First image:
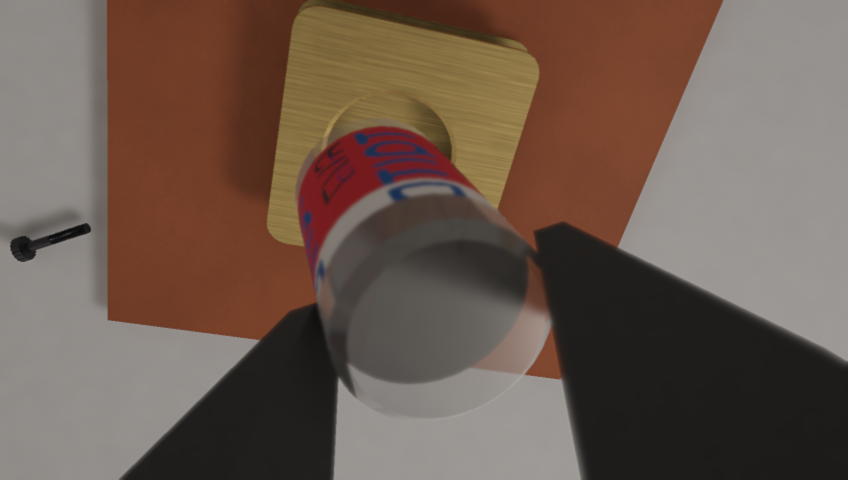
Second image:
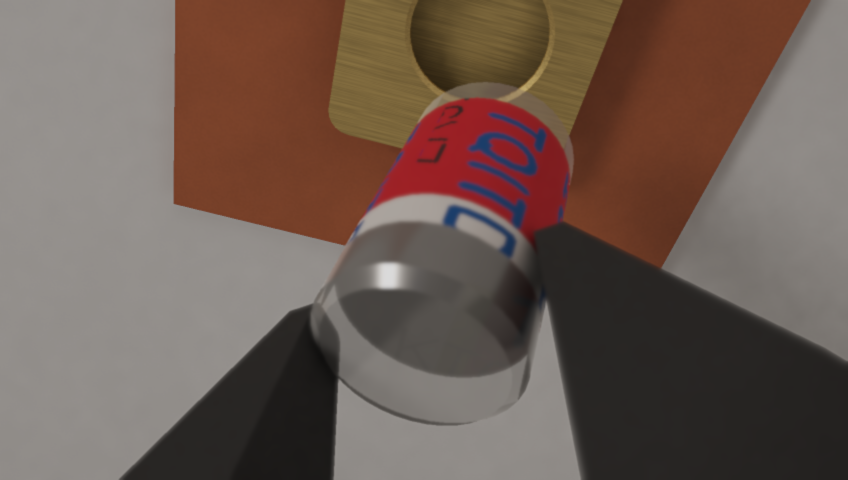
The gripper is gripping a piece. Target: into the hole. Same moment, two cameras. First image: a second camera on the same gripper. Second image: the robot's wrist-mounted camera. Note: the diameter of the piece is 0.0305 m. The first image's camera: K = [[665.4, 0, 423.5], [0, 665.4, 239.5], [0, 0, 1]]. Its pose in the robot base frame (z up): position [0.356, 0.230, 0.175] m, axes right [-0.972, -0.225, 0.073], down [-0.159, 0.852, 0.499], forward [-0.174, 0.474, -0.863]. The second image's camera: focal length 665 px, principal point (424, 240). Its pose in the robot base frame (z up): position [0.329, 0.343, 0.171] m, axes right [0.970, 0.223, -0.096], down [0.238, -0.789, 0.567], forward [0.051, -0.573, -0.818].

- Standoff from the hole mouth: 0.0393 m
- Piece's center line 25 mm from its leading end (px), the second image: (462, 231)
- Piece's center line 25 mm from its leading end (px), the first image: (400, 243)
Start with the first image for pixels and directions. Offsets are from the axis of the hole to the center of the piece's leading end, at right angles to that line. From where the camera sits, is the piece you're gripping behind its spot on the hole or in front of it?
In front
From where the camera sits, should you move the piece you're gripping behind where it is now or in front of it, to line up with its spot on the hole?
Behind
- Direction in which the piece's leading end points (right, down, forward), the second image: [0.28, -0.62, 0.74]
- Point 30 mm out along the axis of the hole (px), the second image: (474, 86)
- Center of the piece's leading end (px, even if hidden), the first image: (372, 191)
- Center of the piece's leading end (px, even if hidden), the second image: (493, 151)
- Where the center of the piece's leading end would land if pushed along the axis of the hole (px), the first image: (371, 122)
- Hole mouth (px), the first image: (389, 156)
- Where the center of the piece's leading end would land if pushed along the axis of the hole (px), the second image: (495, 76)
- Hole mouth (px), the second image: (479, 37)
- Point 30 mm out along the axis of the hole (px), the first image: (393, 210)
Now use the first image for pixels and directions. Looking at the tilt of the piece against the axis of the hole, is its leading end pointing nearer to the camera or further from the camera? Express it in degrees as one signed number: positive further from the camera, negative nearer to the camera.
5.0
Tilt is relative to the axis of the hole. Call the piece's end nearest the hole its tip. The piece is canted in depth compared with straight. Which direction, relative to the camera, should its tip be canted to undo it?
Toward the camera
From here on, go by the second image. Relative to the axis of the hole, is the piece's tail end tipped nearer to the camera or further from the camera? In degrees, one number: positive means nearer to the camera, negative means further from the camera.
-5.1
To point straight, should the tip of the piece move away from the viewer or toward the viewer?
away
